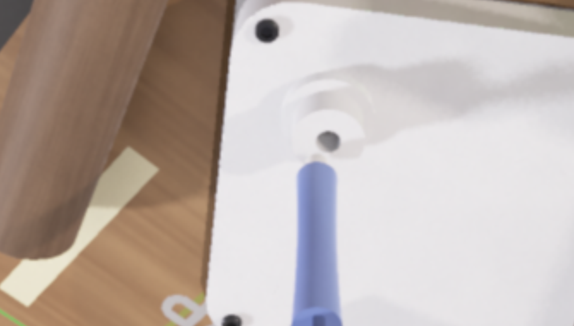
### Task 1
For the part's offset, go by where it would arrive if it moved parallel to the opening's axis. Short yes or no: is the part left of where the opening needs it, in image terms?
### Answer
Yes
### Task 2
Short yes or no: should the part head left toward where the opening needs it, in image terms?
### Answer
No
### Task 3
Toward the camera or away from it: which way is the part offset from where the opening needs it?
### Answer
Away
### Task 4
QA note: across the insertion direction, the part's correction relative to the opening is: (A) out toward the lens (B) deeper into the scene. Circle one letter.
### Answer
A
